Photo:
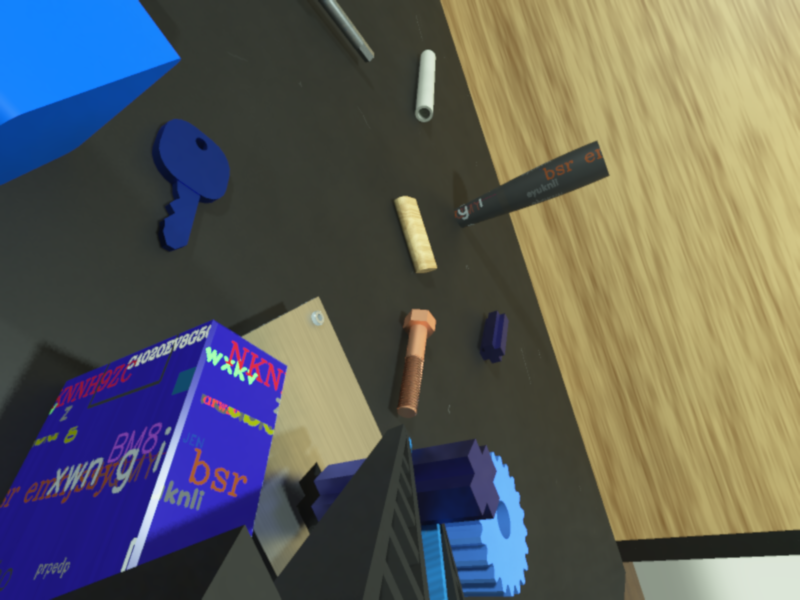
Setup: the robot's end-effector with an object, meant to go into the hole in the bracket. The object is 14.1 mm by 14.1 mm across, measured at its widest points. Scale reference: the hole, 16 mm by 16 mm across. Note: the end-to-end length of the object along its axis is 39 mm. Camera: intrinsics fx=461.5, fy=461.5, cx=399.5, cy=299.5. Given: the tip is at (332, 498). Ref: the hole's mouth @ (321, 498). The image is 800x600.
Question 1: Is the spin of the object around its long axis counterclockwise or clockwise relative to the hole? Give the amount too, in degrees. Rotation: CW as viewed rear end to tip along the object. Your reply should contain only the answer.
1.2° clockwise

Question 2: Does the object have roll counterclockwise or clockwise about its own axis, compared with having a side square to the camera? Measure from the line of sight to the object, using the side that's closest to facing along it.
counterclockwise

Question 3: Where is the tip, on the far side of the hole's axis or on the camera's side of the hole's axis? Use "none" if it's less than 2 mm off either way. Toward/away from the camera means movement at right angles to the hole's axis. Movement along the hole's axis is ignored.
camera's side

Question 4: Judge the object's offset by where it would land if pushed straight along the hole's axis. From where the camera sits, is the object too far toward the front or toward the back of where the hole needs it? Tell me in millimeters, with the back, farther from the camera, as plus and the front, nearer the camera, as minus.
-3.1 mm
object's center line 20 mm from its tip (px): (403, 488)
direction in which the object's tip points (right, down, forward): [-0.84, 0.30, 0.45]
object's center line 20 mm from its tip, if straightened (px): (403, 488)
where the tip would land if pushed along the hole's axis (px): (312, 501)
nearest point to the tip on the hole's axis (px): (340, 496)
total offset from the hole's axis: 3.1 mm
